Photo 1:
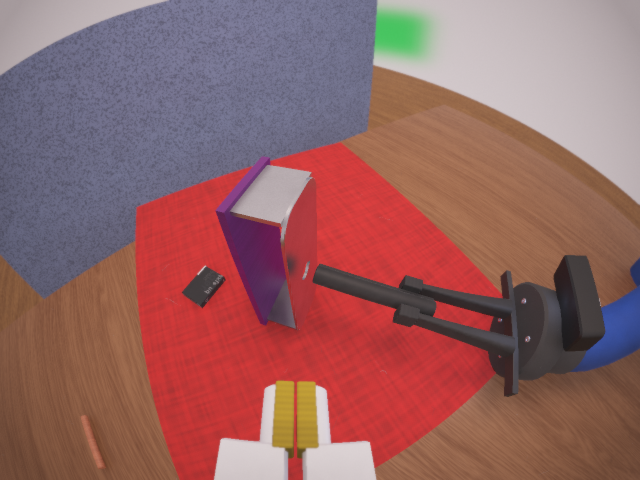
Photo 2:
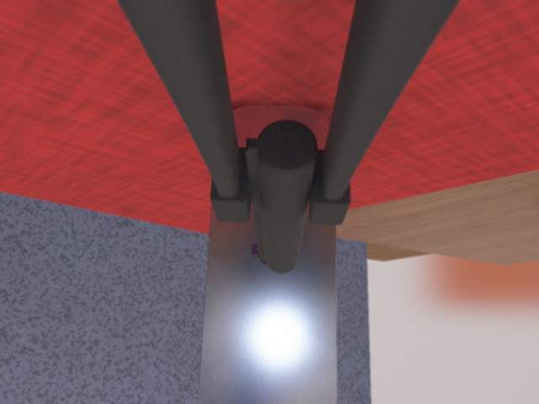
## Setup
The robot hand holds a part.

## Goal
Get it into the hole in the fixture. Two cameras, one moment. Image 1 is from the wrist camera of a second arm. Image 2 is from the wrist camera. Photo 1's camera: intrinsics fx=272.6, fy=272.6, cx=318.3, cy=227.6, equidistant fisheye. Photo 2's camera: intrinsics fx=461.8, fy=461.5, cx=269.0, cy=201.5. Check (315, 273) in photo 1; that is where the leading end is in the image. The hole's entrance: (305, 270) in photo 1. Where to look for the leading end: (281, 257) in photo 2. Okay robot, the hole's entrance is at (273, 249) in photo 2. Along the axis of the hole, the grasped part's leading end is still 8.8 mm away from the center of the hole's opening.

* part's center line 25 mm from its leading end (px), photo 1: (348, 284)
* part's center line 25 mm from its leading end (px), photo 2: (282, 238)
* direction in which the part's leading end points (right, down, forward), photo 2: [0.01, 0.38, 0.92]
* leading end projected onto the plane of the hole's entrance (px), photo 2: (281, 260)
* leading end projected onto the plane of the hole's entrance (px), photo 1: (303, 270)
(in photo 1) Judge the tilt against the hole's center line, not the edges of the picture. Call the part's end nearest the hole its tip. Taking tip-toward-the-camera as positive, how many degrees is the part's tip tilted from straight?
5 degrees
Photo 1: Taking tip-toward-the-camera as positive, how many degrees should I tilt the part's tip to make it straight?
-5 degrees
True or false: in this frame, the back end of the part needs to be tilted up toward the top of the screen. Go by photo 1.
True
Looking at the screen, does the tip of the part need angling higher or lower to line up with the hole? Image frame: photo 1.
Lower
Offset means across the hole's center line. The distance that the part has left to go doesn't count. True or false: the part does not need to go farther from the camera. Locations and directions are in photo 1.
False
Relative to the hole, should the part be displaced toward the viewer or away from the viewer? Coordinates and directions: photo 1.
Away from the viewer
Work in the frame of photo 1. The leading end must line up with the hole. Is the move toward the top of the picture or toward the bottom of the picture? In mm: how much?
0.4 mm up
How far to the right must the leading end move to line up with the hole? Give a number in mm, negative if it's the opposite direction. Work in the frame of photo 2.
-3.2
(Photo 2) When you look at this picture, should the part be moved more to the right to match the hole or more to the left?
left
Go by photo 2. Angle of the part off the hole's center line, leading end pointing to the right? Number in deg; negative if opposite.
0
